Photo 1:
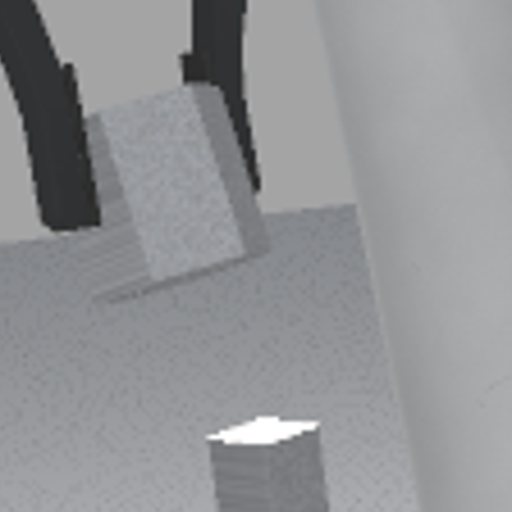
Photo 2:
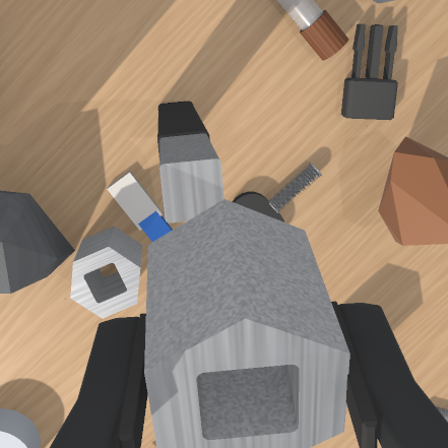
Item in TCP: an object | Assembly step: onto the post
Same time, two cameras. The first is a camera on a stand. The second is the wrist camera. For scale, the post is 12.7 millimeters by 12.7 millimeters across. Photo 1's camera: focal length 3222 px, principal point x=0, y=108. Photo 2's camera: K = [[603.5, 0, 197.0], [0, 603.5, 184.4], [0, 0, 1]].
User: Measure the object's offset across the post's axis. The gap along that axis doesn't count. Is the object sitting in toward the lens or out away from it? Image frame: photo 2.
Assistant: out
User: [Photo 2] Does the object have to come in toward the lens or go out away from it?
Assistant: in
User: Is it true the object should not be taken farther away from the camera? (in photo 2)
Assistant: Yes
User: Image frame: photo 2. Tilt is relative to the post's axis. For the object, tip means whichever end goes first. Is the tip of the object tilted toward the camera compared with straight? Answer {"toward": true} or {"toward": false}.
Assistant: {"toward": true}
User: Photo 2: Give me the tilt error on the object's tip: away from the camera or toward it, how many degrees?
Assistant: Toward the camera, 17°
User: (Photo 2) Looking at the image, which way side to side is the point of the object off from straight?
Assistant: Right
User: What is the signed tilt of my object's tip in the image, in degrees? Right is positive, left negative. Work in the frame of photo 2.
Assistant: 4°
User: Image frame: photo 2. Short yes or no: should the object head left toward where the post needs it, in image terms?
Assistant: Yes
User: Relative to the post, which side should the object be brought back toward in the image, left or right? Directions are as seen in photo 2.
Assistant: Left
